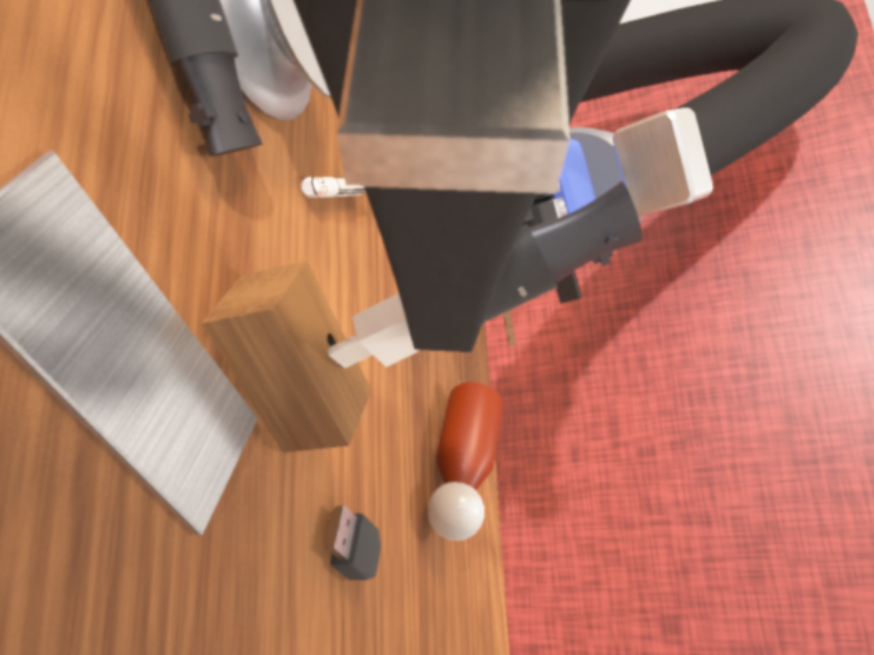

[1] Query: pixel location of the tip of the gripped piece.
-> [336, 358]
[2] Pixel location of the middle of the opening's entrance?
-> [336, 350]
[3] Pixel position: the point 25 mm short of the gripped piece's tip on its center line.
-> [416, 319]
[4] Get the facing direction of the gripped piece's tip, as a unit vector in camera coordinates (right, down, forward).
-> [-0.88, 0.43, 0.20]
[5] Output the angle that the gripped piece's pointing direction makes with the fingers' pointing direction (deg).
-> 68°
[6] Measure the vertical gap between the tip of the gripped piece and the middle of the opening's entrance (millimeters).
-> 1.6 mm
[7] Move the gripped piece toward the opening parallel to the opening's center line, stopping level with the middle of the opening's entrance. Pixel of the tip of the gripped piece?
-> [331, 359]
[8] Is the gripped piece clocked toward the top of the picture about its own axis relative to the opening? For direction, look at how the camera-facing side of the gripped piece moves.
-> No
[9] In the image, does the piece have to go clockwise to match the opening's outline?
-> Yes.
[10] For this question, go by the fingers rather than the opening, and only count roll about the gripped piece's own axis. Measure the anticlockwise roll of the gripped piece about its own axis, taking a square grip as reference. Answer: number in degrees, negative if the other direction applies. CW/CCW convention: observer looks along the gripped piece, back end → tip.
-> 0
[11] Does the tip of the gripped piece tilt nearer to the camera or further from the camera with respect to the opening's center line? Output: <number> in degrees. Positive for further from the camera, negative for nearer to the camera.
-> -9
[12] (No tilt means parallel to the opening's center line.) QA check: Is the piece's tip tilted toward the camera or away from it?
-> The tip is tilted 9° toward the camera.
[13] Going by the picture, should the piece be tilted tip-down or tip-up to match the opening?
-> tip-up
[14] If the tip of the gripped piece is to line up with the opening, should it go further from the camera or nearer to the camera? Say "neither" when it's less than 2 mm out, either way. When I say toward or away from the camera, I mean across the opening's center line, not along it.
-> Further
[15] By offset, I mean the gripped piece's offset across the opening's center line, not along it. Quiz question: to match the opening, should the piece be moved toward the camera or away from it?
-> Away from it
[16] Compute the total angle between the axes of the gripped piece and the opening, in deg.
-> 19°
